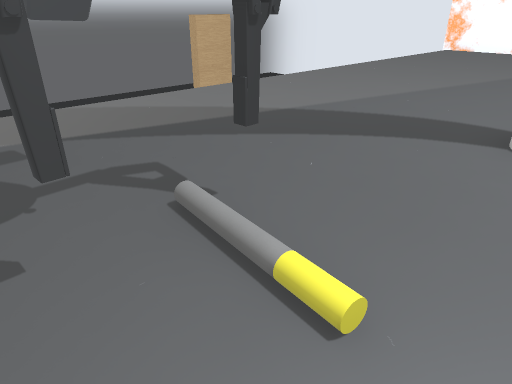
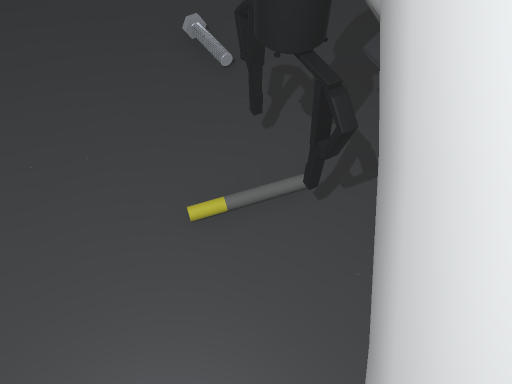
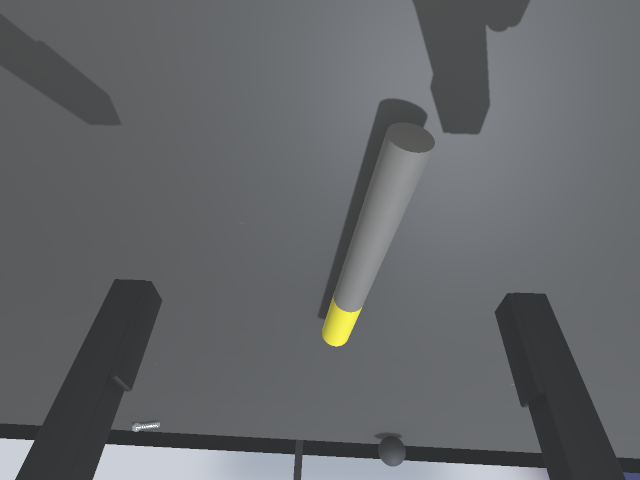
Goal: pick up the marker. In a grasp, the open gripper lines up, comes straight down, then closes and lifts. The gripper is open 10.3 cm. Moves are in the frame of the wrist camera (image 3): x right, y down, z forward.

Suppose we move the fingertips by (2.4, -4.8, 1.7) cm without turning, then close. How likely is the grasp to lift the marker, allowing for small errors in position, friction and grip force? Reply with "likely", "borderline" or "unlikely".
likely

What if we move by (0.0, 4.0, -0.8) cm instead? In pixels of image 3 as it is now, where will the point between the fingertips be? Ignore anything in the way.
(327, 443)

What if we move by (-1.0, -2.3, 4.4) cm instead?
(301, 225)
